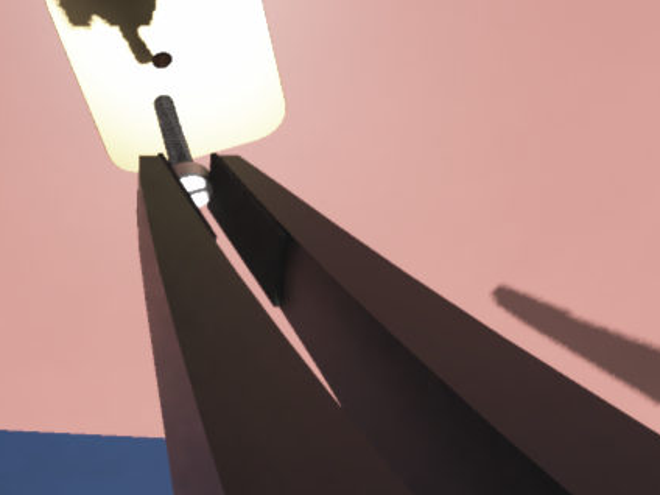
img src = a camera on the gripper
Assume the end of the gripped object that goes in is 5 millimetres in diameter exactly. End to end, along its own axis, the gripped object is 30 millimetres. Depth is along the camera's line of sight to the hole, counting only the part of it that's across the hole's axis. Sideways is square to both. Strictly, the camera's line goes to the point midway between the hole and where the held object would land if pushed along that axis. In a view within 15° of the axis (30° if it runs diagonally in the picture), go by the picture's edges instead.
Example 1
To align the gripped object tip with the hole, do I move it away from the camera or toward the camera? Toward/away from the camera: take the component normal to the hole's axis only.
Toward
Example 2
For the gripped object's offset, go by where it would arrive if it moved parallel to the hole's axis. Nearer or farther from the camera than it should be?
farther
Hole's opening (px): (162, 60)
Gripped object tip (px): (163, 102)
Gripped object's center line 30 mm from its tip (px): (190, 191)
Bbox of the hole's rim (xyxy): [151, 51, 173, 69]
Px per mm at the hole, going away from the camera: 3.4
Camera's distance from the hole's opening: 17.2 cm
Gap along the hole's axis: 11 mm
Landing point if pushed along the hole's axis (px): (154, 75)
